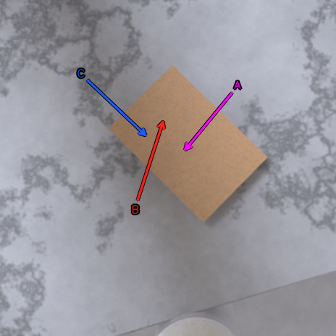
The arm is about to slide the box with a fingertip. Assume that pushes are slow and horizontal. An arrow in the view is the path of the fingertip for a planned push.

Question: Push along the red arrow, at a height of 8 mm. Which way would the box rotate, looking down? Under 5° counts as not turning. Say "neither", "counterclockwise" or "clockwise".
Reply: clockwise
